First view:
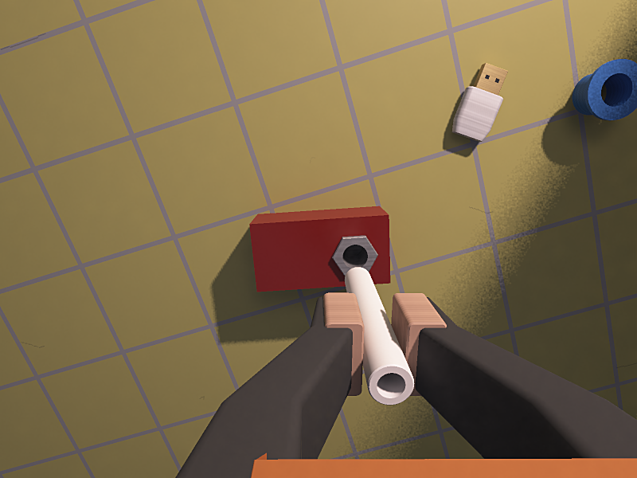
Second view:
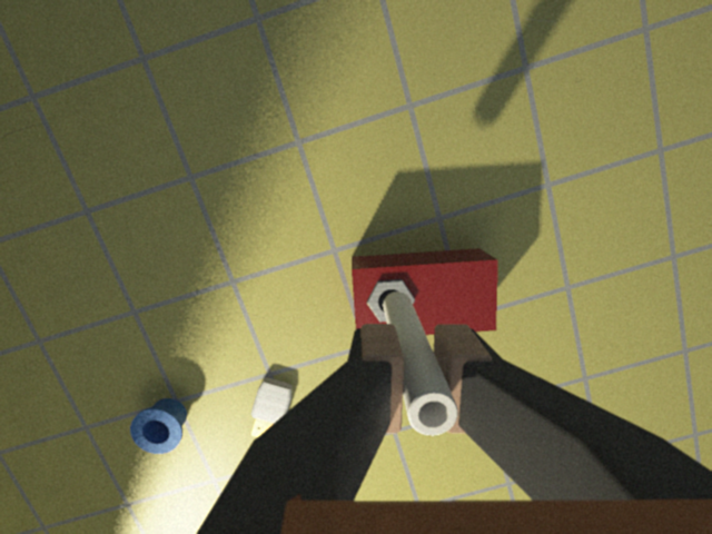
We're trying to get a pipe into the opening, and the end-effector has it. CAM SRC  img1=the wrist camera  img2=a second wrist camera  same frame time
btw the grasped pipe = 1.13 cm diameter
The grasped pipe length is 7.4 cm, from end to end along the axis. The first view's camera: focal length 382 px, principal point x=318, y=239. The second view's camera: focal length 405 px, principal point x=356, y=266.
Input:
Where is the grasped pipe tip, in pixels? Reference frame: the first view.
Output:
x=357, y=279

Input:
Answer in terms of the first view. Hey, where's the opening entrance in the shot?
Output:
x=355, y=256

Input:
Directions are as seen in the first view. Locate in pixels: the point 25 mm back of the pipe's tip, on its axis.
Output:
x=365, y=303

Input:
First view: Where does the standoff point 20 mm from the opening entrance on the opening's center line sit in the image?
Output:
x=360, y=270

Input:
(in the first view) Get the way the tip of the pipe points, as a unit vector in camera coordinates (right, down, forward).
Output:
[-0.01, -0.24, 0.97]

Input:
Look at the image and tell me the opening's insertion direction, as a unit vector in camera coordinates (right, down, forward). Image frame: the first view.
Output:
[-0.01, -0.24, 0.97]

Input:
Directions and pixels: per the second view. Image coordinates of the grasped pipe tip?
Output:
x=397, y=305

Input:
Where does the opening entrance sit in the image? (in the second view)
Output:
x=391, y=301

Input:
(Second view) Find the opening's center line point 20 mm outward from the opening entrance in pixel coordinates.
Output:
x=395, y=317

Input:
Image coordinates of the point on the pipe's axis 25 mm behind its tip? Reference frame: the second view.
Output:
x=405, y=329

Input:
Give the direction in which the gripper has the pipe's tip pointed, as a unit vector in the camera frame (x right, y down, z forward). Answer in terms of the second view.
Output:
[-0.01, -0.24, 0.97]

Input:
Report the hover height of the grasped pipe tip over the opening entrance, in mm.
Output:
18.2

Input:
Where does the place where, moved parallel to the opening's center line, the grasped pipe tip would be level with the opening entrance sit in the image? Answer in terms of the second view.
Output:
x=392, y=291

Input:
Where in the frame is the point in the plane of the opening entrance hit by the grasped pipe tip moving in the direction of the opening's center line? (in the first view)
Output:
x=353, y=266

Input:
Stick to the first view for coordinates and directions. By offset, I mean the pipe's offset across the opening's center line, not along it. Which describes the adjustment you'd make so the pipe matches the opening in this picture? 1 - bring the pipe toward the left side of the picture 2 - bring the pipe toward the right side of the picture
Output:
2

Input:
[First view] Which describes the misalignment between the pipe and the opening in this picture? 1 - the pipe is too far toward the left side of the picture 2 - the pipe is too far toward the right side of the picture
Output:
1

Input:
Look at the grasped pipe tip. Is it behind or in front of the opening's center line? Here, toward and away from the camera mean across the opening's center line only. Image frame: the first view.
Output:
behind

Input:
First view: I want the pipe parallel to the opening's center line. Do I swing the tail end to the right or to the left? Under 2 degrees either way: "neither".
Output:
neither

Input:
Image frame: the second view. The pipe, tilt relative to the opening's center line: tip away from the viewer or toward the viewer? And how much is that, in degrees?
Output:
0 degrees
